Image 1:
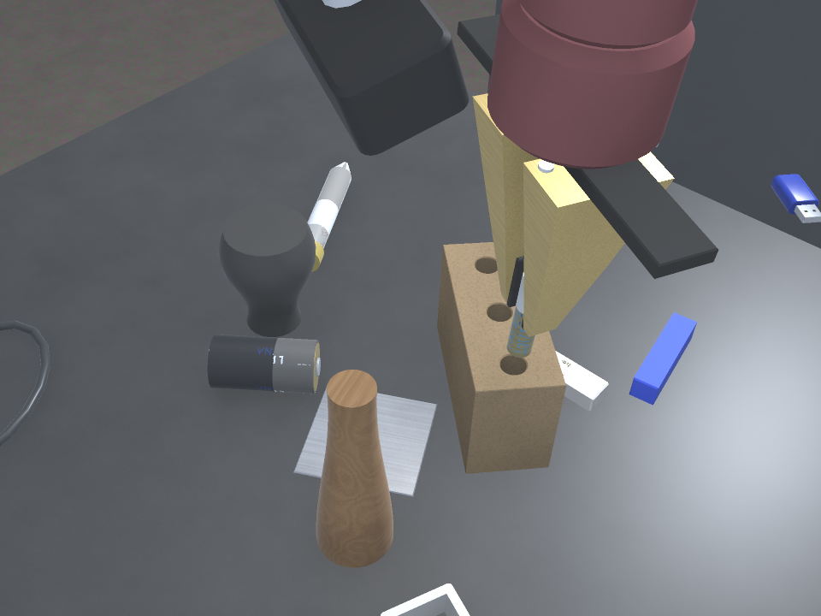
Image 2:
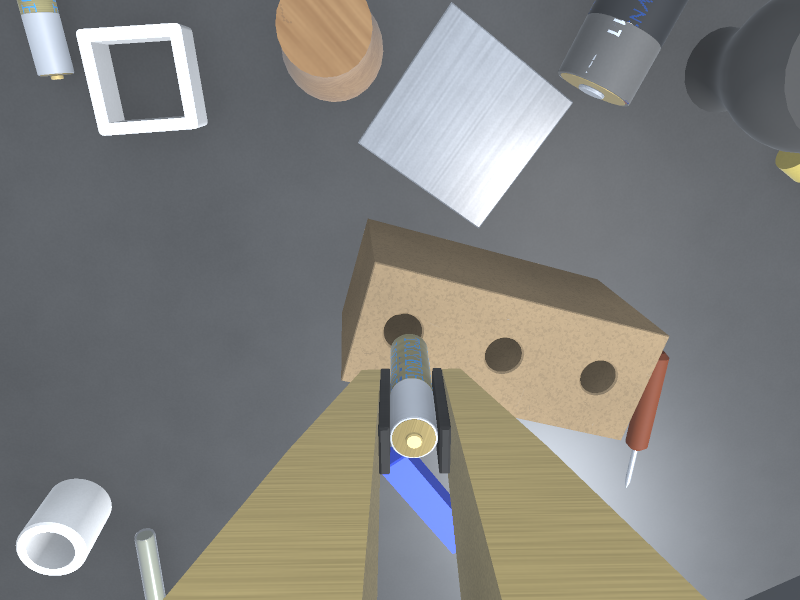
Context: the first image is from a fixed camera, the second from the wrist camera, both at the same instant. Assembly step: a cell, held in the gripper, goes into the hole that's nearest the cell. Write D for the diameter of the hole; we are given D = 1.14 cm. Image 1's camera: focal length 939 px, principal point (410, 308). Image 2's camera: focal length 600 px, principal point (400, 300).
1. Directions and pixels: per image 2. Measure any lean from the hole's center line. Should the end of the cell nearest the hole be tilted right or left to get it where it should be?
left

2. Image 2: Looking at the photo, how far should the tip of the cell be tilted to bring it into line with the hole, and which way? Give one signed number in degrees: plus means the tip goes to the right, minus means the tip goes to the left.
-4.4°

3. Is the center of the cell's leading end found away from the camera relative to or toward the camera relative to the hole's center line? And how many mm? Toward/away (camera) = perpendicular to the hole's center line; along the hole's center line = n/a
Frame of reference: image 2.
2.5 mm away

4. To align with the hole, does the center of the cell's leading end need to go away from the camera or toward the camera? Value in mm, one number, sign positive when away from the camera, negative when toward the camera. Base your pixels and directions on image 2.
-2.5
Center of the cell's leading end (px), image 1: (519, 348)
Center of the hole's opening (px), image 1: (513, 364)
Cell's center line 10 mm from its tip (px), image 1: (522, 333)
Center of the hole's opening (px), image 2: (403, 332)
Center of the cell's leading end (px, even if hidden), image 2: (409, 350)
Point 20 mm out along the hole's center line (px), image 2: (409, 361)
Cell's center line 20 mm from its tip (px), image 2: (410, 384)
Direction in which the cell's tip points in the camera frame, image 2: [-0.01, -0.35, 0.94]
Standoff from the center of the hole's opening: 7.8 mm
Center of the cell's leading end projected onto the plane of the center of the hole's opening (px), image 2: (406, 339)
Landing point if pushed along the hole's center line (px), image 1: (516, 361)
